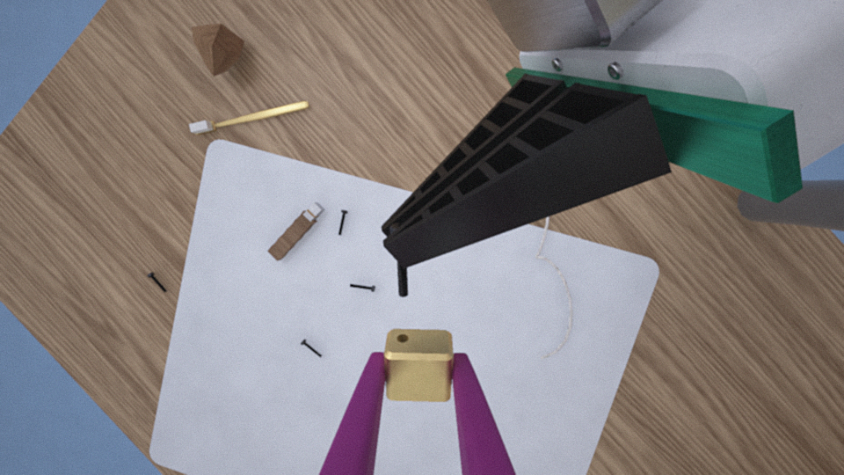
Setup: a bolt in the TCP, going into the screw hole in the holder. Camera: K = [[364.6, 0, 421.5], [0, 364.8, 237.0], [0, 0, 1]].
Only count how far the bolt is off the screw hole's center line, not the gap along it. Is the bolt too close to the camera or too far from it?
Too far

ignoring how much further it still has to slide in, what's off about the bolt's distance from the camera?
it's too far

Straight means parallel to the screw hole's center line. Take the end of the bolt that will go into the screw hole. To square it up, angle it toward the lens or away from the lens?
Away from the lens

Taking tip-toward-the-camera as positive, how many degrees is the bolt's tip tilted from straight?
3 degrees
